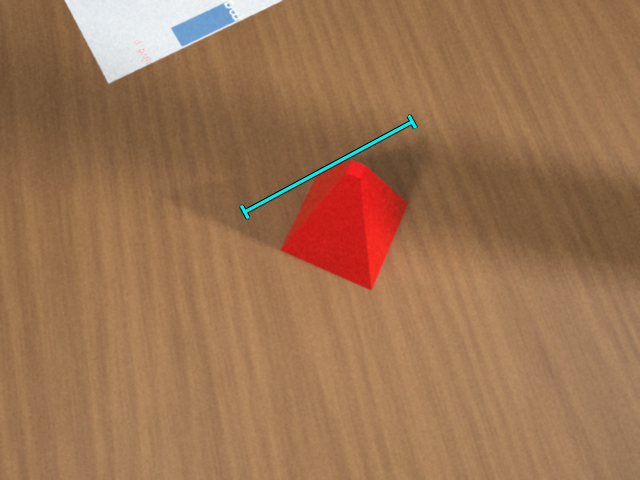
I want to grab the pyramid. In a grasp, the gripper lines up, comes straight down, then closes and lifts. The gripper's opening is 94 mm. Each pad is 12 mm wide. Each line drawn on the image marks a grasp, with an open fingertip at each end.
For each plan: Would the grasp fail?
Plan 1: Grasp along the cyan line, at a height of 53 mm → Yes.
